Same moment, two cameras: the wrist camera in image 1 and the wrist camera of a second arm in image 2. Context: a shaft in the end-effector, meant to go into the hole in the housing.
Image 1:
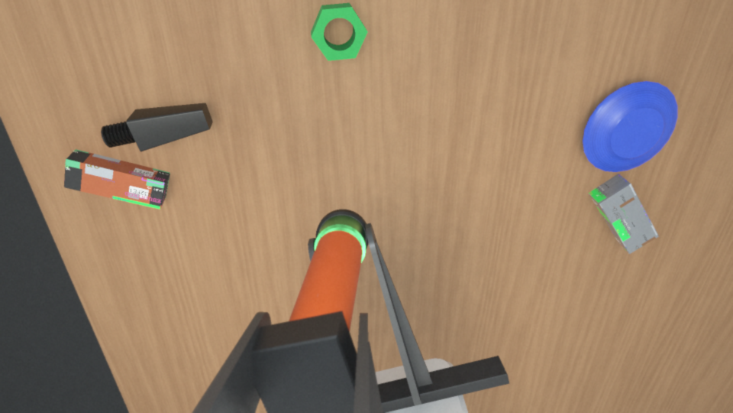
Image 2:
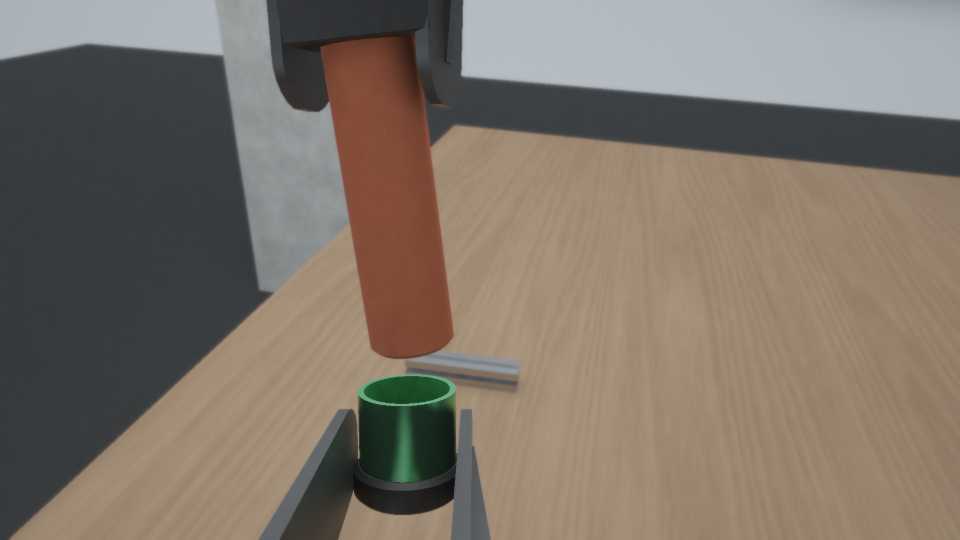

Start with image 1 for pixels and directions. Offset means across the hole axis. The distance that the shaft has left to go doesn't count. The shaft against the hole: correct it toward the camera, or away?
away

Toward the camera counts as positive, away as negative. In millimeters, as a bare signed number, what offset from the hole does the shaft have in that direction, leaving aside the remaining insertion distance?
2.7

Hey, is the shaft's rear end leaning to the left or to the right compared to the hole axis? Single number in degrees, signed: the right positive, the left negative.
-1

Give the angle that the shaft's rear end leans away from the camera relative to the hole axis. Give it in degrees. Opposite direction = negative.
+11

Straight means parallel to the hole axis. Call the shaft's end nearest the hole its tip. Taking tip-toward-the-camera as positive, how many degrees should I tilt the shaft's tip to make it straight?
-11 degrees
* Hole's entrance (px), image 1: (339, 249)
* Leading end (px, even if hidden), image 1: (339, 250)
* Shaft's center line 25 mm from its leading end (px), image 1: (331, 282)
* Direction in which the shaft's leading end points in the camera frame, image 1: [0.07, -0.38, 0.92]
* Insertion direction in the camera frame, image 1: [0.01, -0.21, 0.98]
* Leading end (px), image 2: (413, 343)
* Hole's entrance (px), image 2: (407, 389)
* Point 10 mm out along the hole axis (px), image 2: (406, 345)
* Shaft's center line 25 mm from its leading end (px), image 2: (397, 236)
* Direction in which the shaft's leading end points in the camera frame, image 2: [0.11, 0.95, 0.28]
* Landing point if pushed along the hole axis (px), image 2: (413, 385)
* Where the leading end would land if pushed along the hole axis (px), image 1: (341, 243)
